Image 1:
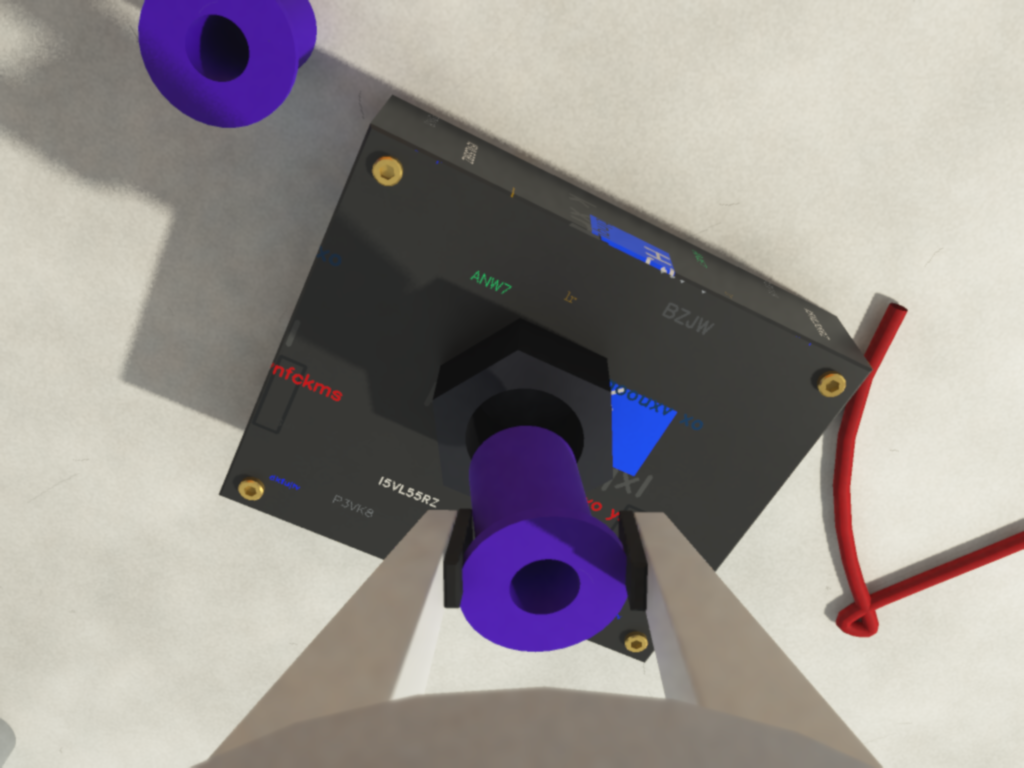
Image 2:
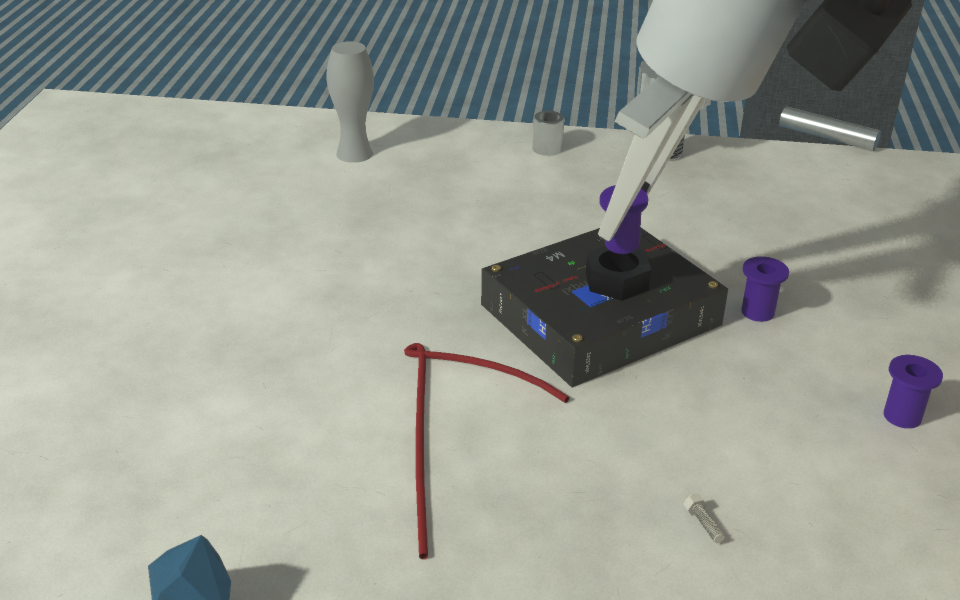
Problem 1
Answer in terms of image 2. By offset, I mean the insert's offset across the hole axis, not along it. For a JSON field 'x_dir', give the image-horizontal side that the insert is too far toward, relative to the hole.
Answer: right
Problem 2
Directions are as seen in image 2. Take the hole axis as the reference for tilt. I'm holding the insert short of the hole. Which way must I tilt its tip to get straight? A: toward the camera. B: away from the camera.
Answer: A
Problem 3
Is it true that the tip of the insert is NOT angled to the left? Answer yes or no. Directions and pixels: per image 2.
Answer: yes
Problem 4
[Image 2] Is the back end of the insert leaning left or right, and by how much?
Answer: Left, 3°
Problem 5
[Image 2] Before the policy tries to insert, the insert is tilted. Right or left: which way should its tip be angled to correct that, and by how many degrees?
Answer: Left, 3 degrees
